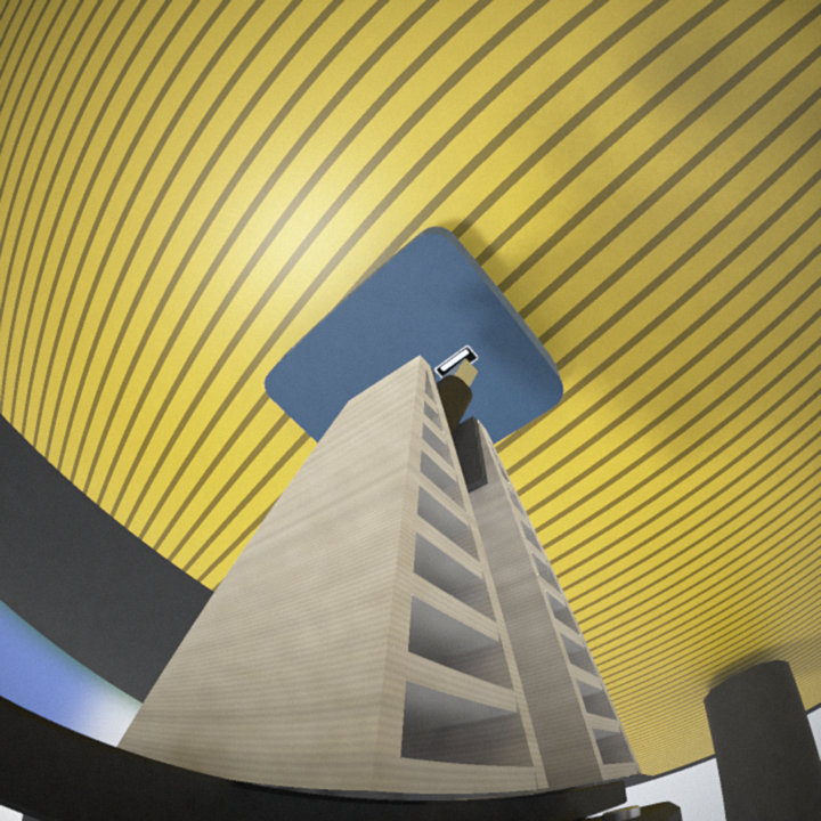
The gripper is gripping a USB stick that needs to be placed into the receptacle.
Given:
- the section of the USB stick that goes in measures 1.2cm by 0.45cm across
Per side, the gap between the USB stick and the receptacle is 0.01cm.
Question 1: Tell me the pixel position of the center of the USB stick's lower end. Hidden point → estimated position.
(455, 378)

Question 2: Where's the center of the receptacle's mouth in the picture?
(456, 363)

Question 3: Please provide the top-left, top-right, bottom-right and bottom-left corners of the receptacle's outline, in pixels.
(435, 369), (467, 346), (477, 357), (445, 380)

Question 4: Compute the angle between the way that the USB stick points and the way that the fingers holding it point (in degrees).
23°

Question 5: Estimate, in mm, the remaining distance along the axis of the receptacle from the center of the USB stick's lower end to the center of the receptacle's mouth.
26.1 mm

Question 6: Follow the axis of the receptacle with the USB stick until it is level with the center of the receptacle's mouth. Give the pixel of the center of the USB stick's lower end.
(458, 338)

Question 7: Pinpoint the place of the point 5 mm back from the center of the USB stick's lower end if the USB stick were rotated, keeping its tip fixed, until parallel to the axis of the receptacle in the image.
(454, 388)

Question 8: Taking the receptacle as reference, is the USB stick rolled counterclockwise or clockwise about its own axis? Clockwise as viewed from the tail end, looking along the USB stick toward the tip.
Counterclockwise

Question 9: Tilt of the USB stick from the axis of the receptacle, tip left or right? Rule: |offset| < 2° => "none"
Right

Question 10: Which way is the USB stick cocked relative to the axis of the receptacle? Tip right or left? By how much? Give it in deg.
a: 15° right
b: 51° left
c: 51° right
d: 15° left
a

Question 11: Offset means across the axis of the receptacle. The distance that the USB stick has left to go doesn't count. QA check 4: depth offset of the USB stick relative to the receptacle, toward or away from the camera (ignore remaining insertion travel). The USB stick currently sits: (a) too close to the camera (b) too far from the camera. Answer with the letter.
a

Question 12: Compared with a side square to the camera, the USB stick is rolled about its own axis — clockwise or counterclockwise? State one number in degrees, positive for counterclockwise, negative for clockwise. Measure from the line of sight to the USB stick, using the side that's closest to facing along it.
-15

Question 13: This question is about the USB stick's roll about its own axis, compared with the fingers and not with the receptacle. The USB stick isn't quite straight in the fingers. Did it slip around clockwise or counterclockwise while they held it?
It slipped around counterclockwise, 16 degrees.

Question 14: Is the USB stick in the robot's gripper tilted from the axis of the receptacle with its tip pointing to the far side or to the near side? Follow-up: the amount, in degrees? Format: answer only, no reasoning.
Near side, 3°

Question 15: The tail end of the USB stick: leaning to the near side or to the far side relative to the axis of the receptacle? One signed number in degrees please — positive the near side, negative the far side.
-3
